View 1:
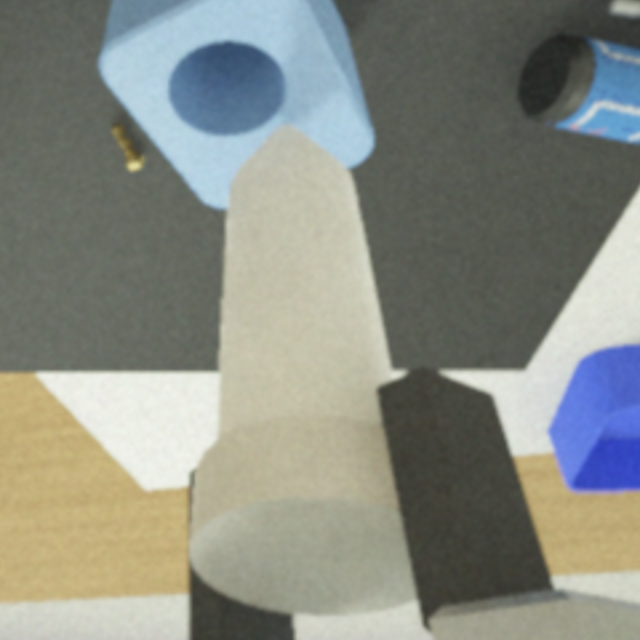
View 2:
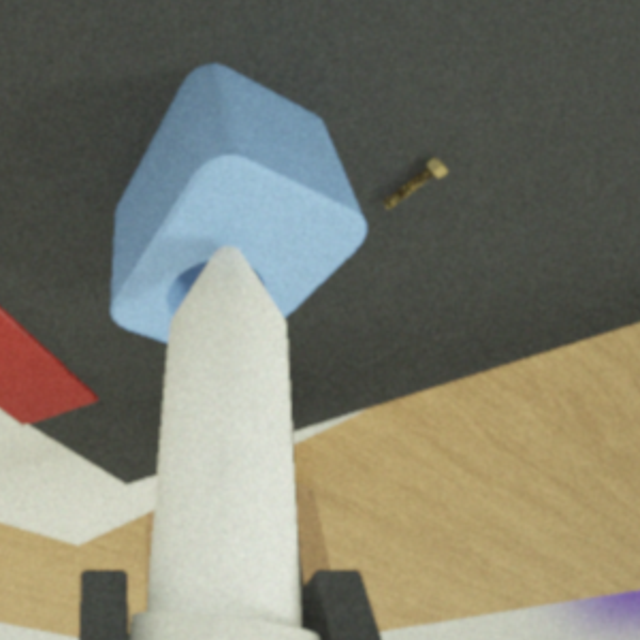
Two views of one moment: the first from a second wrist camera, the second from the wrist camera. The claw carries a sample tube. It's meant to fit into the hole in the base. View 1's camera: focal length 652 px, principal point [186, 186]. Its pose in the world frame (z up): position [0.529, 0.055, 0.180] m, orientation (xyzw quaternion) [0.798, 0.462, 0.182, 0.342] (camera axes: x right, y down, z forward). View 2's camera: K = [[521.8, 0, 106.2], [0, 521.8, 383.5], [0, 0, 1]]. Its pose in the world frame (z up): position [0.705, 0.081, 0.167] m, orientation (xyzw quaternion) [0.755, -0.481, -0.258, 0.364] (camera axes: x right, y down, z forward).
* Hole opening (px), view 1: [226, 91]
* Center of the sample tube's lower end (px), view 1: [286, 136]
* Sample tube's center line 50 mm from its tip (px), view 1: [296, 277]
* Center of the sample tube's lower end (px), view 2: [227, 255]
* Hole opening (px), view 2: [215, 297]
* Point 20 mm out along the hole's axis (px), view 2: [221, 348]
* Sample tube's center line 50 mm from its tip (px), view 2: [224, 424]
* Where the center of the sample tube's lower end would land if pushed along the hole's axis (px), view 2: [226, 246]
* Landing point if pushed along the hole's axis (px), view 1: [285, 126]
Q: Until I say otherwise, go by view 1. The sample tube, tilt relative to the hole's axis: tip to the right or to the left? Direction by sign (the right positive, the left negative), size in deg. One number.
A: 2
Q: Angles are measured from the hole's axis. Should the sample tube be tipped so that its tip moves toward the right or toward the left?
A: Its tip should move toward the left.
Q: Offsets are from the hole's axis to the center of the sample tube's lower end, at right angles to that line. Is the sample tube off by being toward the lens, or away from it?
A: Away from the lens, 12.8 mm.
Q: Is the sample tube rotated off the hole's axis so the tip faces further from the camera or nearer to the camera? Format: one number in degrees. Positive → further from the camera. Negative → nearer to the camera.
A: 9
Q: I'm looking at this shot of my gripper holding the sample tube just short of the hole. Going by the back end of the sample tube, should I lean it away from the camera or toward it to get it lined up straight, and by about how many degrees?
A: Away from the camera, 9°
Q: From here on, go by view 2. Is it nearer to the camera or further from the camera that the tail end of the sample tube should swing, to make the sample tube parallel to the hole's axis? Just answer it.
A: Nearer
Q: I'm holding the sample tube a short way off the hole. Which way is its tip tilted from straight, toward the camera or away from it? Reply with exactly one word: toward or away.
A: toward
